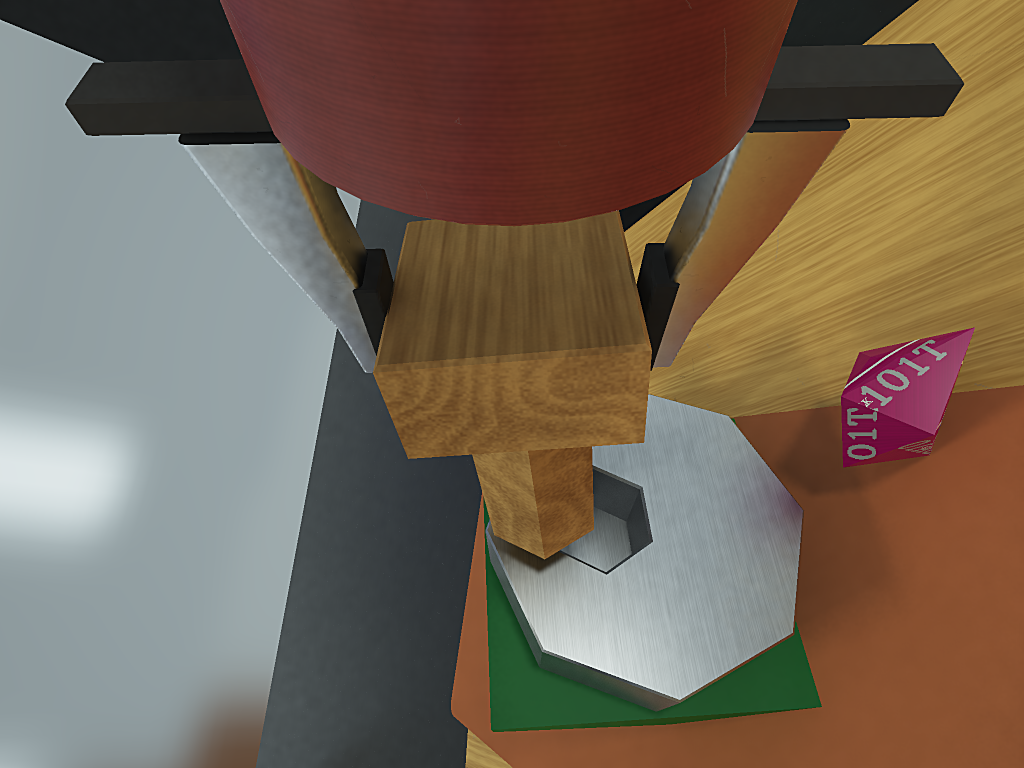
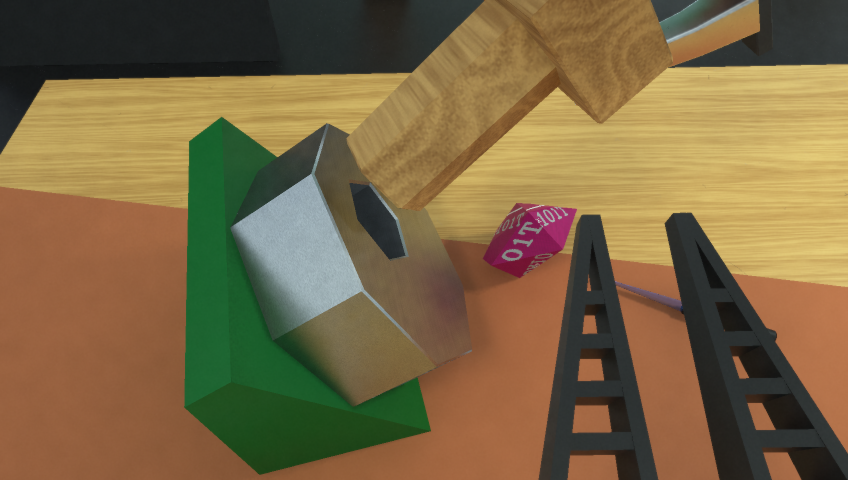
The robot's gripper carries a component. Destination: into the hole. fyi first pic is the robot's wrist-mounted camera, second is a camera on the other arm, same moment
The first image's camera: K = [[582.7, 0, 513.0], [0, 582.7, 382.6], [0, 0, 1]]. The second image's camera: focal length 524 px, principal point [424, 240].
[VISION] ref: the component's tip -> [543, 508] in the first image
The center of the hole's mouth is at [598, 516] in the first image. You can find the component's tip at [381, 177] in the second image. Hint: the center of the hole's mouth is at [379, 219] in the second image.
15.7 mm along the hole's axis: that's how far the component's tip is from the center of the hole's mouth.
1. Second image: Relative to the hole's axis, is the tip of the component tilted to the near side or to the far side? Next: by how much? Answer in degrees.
4° to the near side
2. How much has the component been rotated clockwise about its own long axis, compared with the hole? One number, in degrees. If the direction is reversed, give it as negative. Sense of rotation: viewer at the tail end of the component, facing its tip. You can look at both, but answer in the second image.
3
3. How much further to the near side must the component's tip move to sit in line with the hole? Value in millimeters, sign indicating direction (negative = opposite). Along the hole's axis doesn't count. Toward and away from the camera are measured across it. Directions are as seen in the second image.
-16.6
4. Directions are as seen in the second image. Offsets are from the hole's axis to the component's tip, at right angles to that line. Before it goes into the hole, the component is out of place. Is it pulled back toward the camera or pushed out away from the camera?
Pulled back
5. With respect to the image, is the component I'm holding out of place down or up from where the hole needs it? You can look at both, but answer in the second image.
up
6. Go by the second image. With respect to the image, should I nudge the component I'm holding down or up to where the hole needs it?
down
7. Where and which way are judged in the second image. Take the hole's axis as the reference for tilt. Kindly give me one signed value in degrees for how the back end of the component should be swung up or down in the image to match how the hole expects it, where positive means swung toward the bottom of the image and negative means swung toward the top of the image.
+11°
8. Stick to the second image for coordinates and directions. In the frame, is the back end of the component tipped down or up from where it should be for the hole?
up
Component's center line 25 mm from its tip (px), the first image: [537, 467]
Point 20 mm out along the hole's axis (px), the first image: [604, 496]
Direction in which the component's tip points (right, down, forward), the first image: [0.11, 0.68, 0.72]
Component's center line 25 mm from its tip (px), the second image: [430, 131]
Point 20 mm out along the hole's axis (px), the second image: [419, 195]
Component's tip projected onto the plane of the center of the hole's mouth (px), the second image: [349, 198]
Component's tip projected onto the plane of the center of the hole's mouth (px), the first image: [541, 524]
